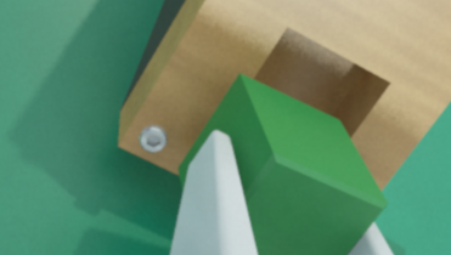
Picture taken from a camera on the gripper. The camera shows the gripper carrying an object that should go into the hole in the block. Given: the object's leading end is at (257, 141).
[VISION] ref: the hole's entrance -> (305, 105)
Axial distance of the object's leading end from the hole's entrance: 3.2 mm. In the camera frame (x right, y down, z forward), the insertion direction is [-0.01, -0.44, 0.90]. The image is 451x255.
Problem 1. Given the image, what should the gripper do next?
Tilt the object's rear end 4° to the left and 6° toward the viewer, pivoting on its leading end. Shift the object 11.8 mm to the right and 3.3 mm toward the viewer. Then guide it straight in.
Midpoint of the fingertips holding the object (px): (276, 182)
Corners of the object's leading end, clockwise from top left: (240, 76), (332, 119), (273, 201), (183, 164)
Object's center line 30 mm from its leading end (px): (292, 229)
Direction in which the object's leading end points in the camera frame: [-0.11, -0.50, 0.86]
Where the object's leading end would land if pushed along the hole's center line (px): (255, 135)
